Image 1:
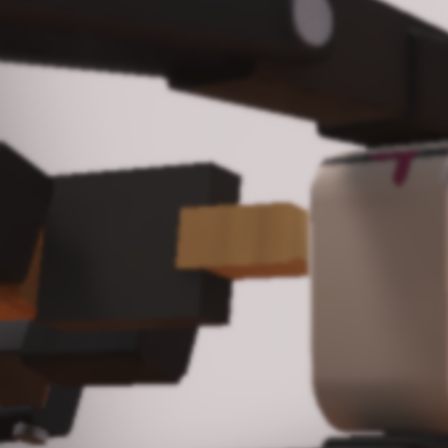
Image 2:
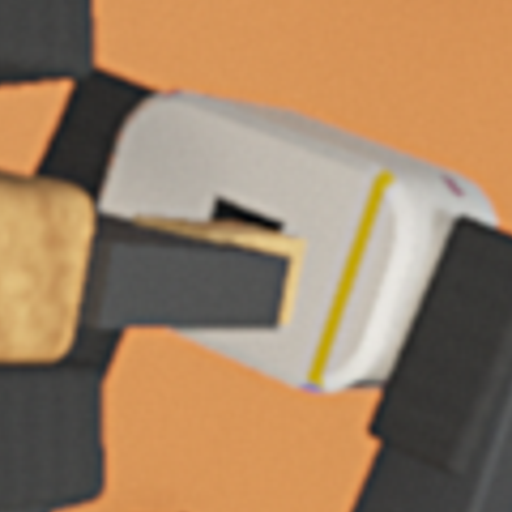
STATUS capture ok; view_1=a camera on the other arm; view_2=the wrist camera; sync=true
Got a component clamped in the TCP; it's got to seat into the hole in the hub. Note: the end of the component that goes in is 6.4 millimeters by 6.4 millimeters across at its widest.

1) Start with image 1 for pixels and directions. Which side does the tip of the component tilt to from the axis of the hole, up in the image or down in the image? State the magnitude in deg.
0°
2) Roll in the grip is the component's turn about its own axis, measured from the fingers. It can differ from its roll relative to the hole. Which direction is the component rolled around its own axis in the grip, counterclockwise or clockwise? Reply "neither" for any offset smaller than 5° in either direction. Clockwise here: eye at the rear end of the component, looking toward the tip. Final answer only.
clockwise
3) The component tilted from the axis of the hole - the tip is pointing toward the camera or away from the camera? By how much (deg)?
0°
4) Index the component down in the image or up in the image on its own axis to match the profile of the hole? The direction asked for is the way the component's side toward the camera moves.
down
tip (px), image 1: (314, 238)
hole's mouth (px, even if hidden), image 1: (350, 293)
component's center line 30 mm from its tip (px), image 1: (88, 252)
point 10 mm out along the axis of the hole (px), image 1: (270, 297)
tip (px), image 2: (269, 273)
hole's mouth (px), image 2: (237, 249)
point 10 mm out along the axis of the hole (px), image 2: (168, 244)
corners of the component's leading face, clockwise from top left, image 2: (247, 232), (305, 246), (292, 314), (234, 300)
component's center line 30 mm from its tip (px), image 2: (37, 260)
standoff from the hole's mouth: 4 mm
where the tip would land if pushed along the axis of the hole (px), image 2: (297, 275)
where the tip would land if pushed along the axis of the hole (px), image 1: (350, 236)
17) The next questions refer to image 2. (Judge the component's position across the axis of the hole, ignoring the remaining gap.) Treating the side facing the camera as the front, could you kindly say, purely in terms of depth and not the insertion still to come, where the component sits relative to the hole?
In front of it
